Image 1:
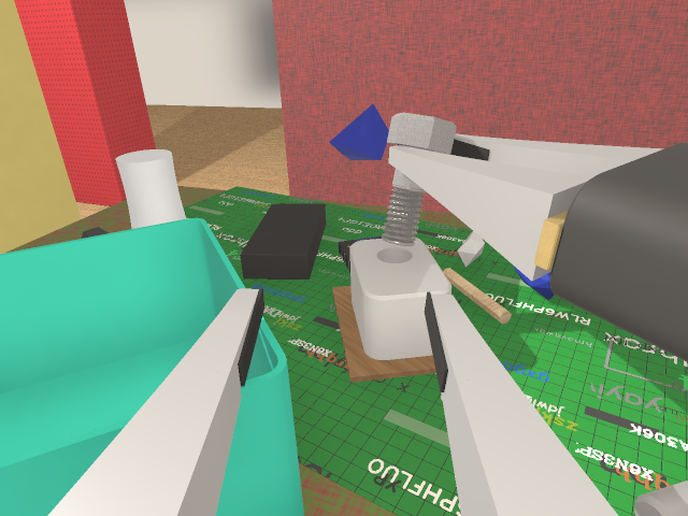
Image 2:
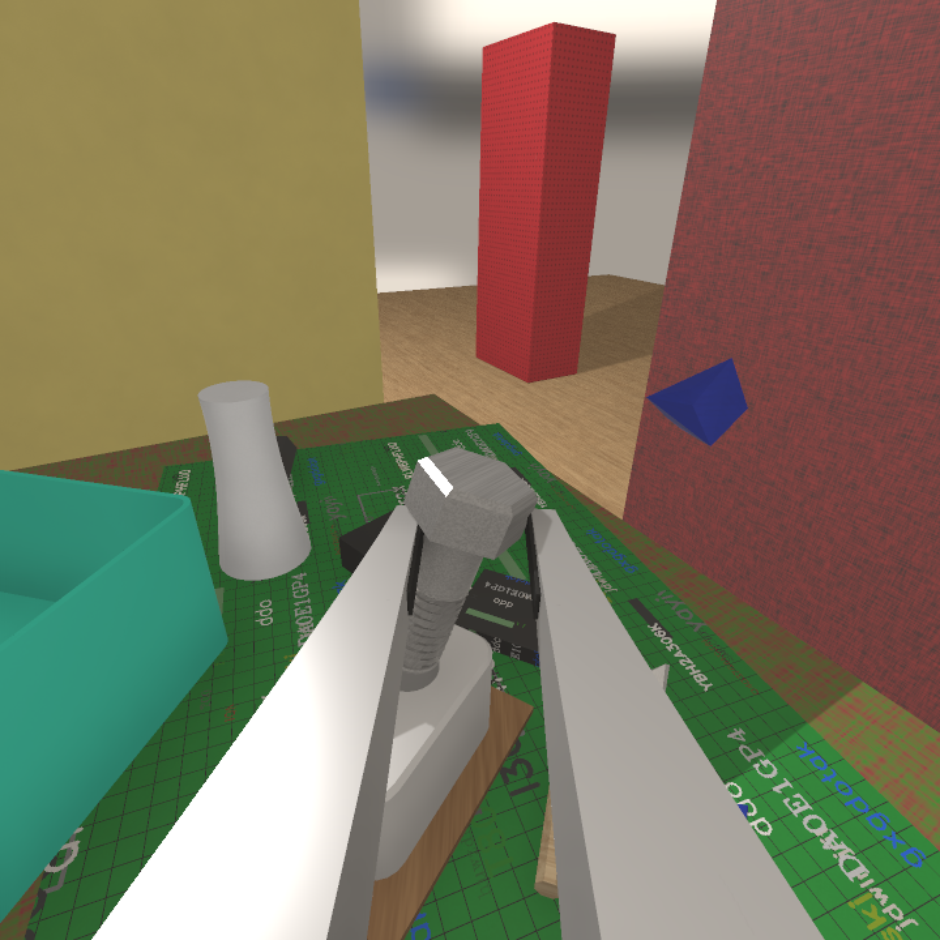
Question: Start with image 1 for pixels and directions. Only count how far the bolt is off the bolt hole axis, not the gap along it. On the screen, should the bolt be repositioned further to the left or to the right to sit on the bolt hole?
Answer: It should be repositioned further to the left.
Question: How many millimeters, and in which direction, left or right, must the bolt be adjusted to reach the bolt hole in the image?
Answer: 1.7 mm, left
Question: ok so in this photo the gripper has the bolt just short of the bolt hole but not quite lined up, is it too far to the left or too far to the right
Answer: too far to the right
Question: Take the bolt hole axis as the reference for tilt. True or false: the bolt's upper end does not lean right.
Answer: false
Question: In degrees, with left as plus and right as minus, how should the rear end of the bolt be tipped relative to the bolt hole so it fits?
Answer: +11°
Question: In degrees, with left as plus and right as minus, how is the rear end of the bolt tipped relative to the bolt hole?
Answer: -11°
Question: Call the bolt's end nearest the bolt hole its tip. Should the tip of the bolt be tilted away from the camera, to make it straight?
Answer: Yes
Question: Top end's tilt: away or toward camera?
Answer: away
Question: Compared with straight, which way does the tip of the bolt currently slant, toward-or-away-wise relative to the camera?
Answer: Toward the camera
